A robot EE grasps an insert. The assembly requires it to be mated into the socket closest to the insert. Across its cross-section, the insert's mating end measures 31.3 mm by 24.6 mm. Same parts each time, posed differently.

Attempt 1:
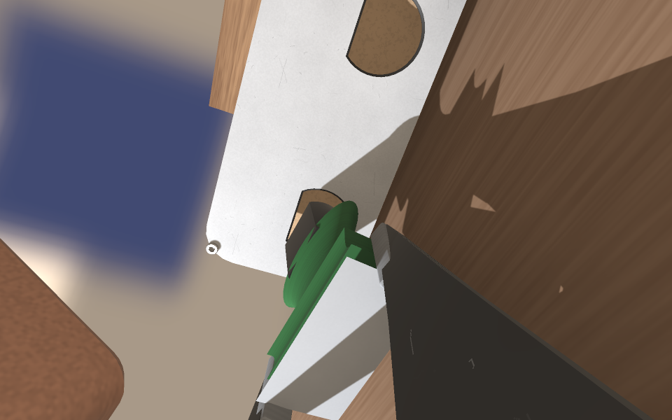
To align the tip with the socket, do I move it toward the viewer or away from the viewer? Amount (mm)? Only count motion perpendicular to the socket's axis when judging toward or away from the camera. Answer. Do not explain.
Toward, 2 mm

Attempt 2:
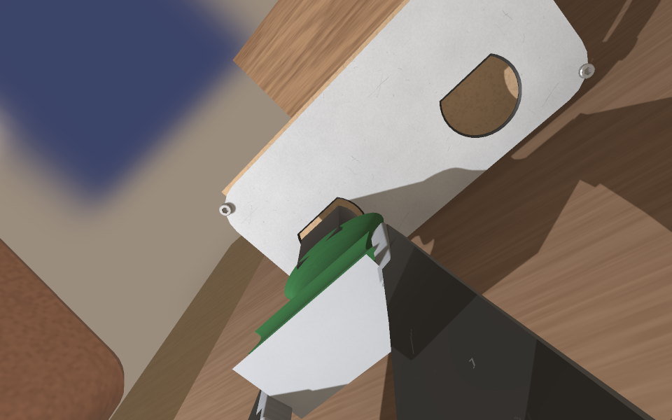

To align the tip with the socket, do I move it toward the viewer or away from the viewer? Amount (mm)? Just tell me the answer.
0 mm

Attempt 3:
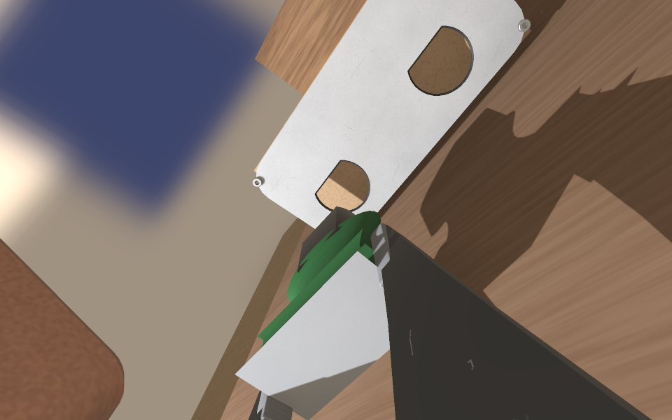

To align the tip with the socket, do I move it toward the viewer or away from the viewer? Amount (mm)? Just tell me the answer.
Toward, 2 mm

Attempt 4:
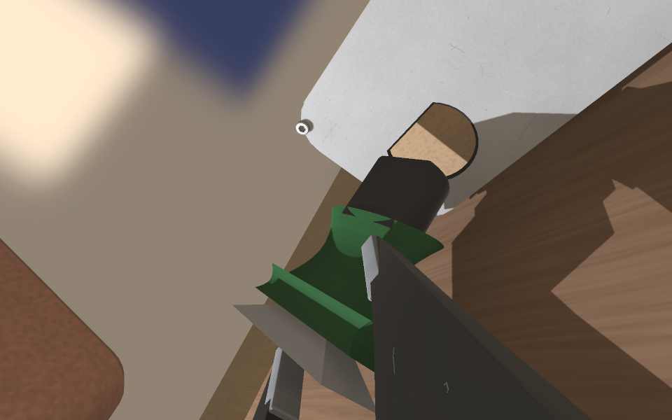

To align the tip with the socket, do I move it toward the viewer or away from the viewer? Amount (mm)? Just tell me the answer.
Toward, 7 mm

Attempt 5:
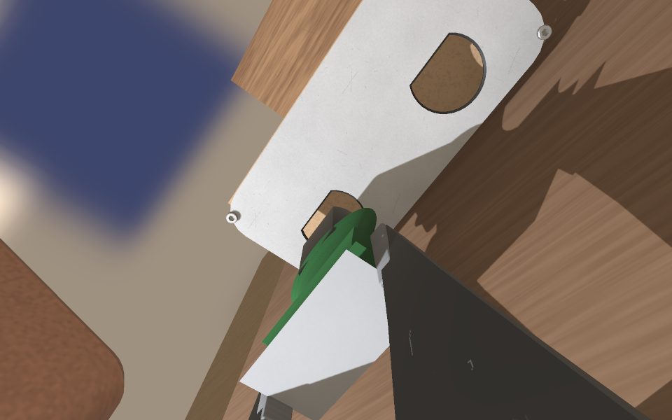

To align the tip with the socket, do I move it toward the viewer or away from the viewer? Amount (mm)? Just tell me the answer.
0 mm

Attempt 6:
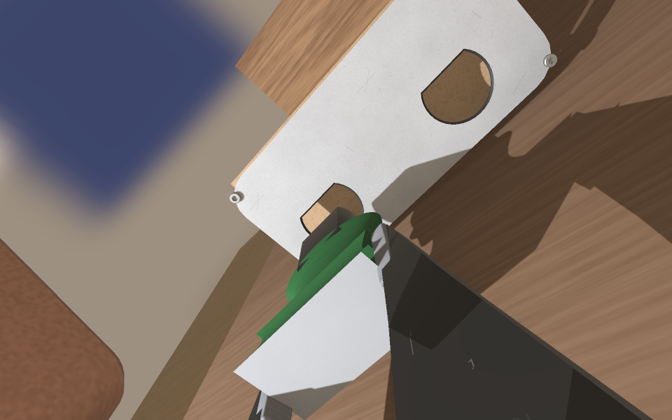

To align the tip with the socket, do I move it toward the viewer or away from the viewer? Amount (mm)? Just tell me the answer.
Toward, 1 mm

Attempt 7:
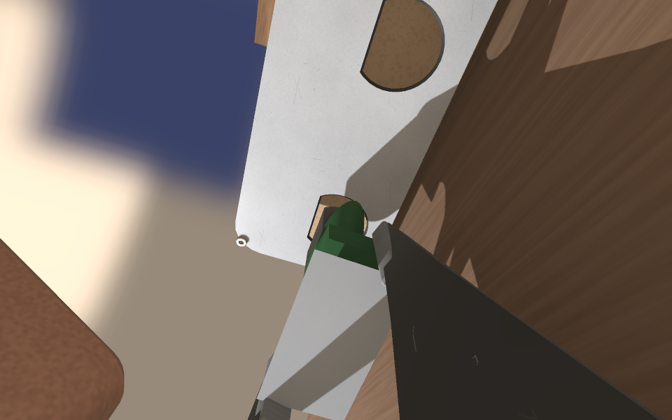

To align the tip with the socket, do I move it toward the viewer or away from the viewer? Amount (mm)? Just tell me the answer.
Away, 2 mm

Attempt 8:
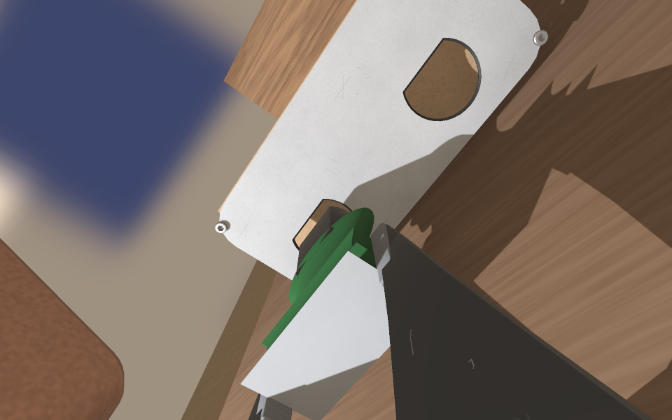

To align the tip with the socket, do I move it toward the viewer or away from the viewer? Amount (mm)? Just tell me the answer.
Away, 3 mm
